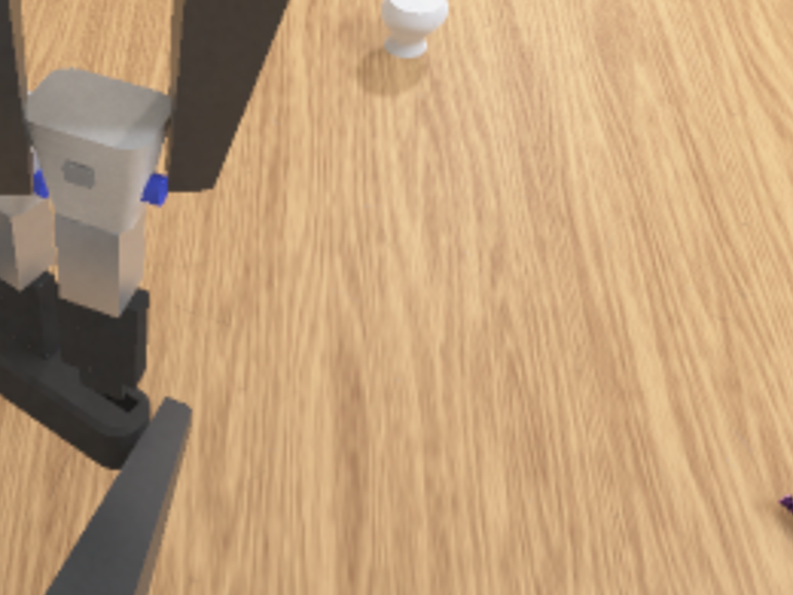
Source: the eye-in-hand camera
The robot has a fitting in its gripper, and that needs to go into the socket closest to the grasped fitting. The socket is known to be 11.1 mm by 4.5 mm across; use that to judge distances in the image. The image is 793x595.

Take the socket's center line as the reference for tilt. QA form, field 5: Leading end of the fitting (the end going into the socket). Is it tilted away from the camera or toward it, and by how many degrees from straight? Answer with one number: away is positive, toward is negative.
1.7°
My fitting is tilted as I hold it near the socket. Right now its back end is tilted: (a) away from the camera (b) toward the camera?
b
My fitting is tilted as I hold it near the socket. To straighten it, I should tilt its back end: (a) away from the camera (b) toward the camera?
a
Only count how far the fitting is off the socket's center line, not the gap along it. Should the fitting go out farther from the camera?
Yes
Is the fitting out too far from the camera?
No
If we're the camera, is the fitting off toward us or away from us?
toward us
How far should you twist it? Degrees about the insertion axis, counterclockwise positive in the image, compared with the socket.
-14.8
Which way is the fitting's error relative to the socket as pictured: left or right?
Left
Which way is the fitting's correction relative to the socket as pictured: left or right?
Right
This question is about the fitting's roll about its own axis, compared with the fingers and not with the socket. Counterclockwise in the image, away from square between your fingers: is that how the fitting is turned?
No
